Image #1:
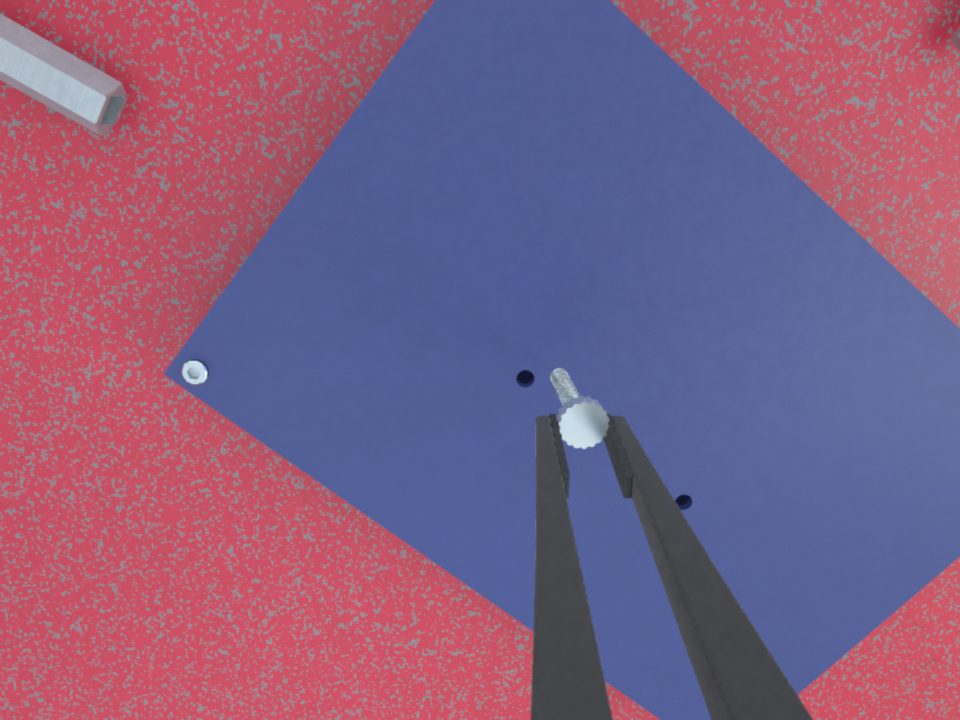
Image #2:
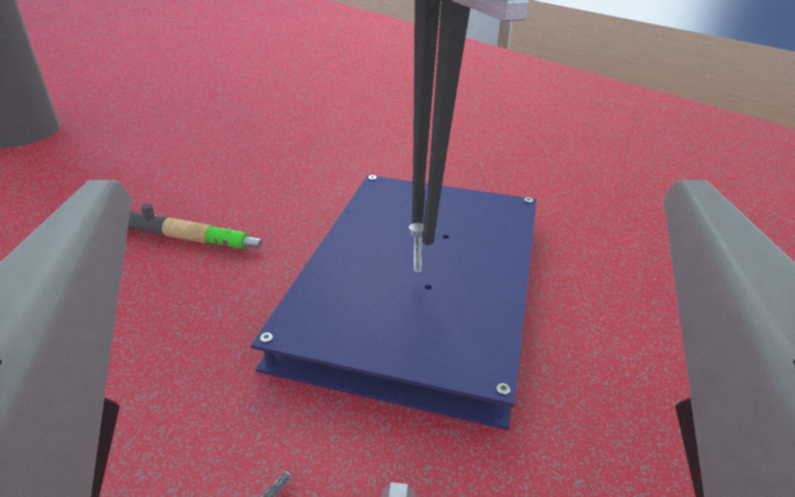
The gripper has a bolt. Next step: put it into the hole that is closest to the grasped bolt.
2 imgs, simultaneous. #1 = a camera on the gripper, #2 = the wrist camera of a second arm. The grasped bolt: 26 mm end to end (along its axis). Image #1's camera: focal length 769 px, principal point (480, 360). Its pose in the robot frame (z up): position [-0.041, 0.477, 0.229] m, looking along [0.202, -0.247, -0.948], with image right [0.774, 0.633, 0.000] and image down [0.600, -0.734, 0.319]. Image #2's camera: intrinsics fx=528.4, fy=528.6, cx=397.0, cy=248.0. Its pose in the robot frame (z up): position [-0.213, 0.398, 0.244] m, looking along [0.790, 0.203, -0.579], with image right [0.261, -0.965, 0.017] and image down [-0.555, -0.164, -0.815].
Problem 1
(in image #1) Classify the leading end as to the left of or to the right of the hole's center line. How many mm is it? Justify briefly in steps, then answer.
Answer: Leading end at (558, 376), hole at (525, 378)
Gap along the axis ≈ 7.6 mm
Pushed straight in, it lands at (555, 365)
Its miss has a component of 32.6 px to the right
Scale that way ≈ 4.38 px/mm
Offset = 32.6 / 4.38 = 7.4 mm
Answer: 7.4 mm right

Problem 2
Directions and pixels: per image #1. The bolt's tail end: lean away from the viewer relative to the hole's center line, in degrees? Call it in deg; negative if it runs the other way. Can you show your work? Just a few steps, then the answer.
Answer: If it were straight, the bolt would be seen about 21° from end-on
It's seen about 23° from end-on
Its tail end leans 23 - 21 = 2° away from the viewer, so its leading end points toward the viewer
Answer: 2

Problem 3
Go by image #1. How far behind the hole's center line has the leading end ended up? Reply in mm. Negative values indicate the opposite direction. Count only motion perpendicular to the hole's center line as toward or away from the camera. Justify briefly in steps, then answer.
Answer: Image #1: leading end at (558, 376), hole at (525, 378)
Image #2: leading end at (417, 270), hole at (428, 287)
Let g be the gap along the axis, d the offset away from image #1's camera, and s the offset to the right in image #1
s ≈ 7.4 mm
In image #1 it looks 0.7 mm out along the axis: 0.35 g + 0.94 d - 0.06 s = 0.7
In image #2 it looks 8.6 mm out along the axis: 0.77 g + 0.43 d + 0.47 s = 8.6
Solving: g = 7.5 mm, d = -1.6 mm
Answer: -1.6

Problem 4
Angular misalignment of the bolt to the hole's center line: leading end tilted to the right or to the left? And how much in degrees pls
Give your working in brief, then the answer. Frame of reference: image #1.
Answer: Leading end at (558, 376)
20 mm back along its center line: (577, 412)
If it were straight, that would be at (569, 411)
The difference has a component of 8.1 px to the right
At about 5.18 px/mm, that's 8.1 / 5.18 = 1.6 mm
Its tail end leans asin(1.6 / 20) = 5° that way, so its leading end points to the left
Answer: 5 deg left
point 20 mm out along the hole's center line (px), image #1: (530, 412)
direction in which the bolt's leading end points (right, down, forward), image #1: [-0.08, -0.33, 0.94]
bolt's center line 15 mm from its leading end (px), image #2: (418, 246)
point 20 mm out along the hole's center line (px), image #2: (430, 257)
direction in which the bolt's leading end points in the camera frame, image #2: [0.01, 0.86, 0.51]
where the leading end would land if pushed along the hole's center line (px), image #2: (417, 281)

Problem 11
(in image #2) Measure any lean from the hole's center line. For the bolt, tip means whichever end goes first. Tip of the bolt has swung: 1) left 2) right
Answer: 2

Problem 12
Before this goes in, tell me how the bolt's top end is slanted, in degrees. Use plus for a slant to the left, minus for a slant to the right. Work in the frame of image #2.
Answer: +2°
